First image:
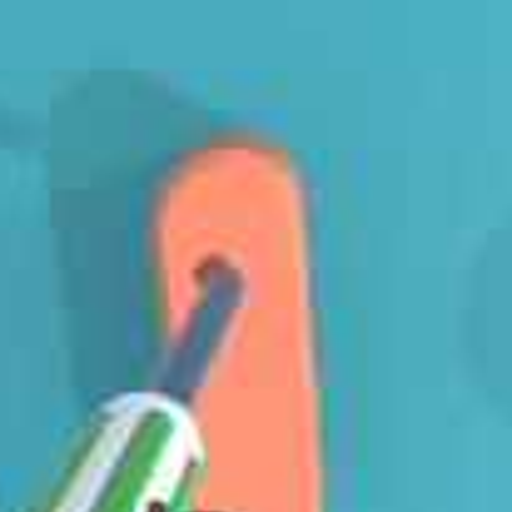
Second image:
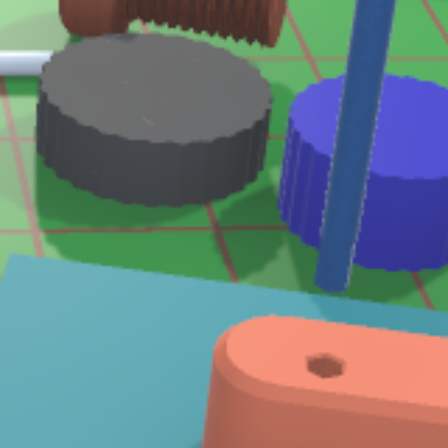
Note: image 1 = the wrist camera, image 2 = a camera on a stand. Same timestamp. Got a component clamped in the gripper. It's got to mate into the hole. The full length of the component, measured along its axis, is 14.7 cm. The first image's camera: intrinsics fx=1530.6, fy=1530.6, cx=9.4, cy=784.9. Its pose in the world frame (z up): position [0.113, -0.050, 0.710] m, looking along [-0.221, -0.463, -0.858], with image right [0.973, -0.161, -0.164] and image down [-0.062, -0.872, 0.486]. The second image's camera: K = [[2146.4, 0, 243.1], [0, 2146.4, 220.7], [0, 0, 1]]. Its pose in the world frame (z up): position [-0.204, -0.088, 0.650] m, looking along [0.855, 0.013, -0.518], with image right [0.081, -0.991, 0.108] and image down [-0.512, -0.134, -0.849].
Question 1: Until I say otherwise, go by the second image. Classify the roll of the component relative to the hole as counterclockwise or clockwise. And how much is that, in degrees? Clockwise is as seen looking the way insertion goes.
Can't tell exactly from this view: probably between 16° clockwise and 15° counterclockwise. I'd look again from closer, or from another side.
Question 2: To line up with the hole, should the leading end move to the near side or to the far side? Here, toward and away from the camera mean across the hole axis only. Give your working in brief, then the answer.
Leading end at (331, 284), hole at (325, 365)
Gap along the axis ≈ 14.2 mm
Pushed straight in, it lands at (320, 353)
Its miss has a component of 10.6 px to the far side
Scale that way ≈ 3.35 px/mm
Offset = 10.6 / 3.35 = 3.2 mm
Final answer: near side
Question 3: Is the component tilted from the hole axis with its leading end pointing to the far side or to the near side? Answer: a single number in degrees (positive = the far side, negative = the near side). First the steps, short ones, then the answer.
Leading end at (331, 284)
30 mm back along its center line: (355, 133)
If it were straight, that would be at (355, 127)
The difference has a component of 5.9 px to the near side
At about 2.99 px/mm, that's 5.9 / 2.99 = 2.0 mm
Its rear end leans asin(2.0 / 30) = 4° that way, so its leading end points to the far side
Final answer: 4
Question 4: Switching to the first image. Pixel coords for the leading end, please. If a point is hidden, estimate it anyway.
(226, 284)
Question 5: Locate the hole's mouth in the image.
(211, 275)
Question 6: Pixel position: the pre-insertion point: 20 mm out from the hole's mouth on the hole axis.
(204, 301)
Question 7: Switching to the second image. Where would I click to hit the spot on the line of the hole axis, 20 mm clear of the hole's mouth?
(340, 266)
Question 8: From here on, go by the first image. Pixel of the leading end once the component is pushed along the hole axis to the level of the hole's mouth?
(230, 267)
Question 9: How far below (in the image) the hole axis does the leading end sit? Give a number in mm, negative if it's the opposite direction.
-1.4
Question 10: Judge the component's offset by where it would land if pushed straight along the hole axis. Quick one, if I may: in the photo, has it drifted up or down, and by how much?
Up, 1.4 mm
